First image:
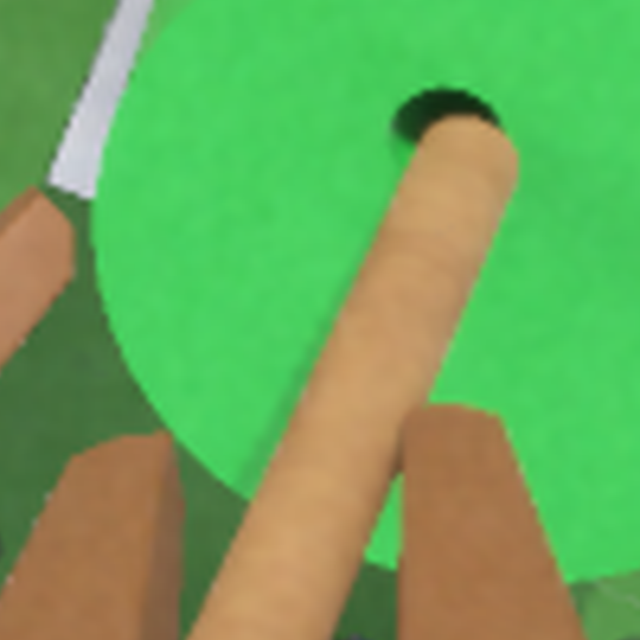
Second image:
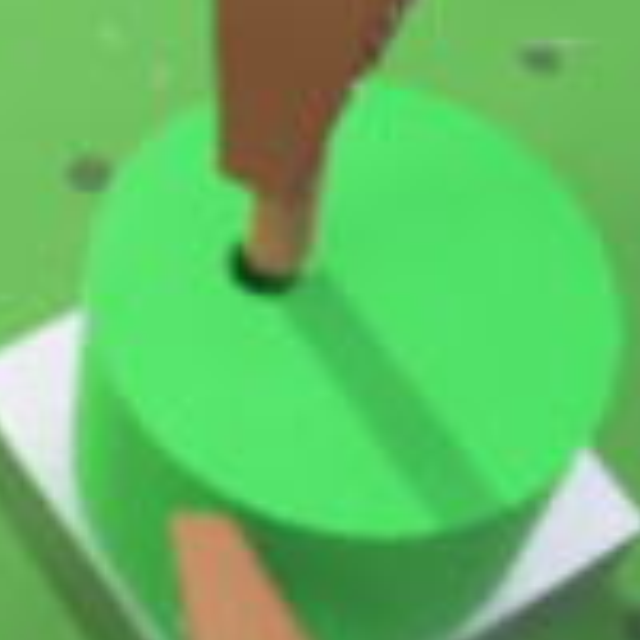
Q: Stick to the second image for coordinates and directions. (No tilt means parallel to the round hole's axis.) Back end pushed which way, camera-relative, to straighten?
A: Away from the camera.

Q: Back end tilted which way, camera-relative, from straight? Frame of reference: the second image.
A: Toward the camera.

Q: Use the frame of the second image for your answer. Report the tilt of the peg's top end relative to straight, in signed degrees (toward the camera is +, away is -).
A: +8°

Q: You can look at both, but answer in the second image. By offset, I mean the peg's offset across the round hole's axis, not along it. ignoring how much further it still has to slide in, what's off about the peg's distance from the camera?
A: it's too far
